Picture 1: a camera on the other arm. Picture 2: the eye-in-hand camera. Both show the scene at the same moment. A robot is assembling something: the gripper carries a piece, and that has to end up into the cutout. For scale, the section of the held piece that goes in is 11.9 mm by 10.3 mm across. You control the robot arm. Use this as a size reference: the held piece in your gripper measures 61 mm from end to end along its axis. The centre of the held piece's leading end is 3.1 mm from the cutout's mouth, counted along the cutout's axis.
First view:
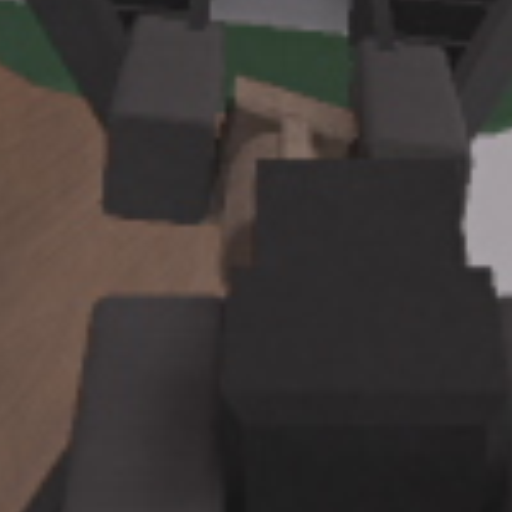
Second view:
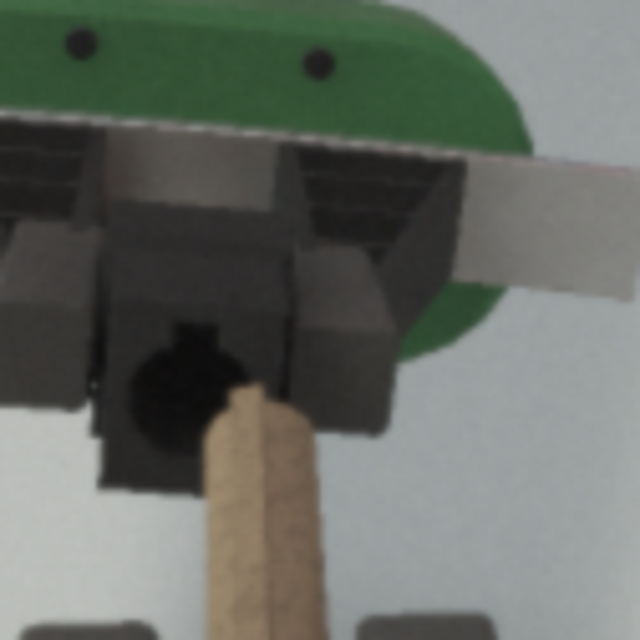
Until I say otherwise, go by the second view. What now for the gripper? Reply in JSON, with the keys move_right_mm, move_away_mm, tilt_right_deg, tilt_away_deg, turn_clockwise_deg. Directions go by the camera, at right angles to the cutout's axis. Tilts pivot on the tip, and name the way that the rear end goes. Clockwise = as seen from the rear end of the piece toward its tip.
{"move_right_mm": -6.2, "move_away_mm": -3.4, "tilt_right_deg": 2, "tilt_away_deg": -18, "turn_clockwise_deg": 18}
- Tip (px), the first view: (275, 264)
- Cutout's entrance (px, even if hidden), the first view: (353, 259)
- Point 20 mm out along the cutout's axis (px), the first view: (350, 149)
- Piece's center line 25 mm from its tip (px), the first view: (276, 209)
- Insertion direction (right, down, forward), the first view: [0.00, 0.56, -0.83]
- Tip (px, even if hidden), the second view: (261, 441)
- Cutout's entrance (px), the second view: (191, 401)
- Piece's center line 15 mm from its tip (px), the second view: (264, 545)
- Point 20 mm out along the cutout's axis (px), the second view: (192, 473)
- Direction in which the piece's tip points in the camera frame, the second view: [0.00, -0.72, 0.70]
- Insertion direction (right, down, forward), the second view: [-0.01, -0.46, 0.89]
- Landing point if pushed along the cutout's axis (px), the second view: (259, 431)
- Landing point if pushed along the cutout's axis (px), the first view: (275, 283)
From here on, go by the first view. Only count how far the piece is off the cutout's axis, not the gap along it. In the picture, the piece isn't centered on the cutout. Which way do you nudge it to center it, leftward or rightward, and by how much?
Rightward, 6.7 mm
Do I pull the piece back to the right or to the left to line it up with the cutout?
right
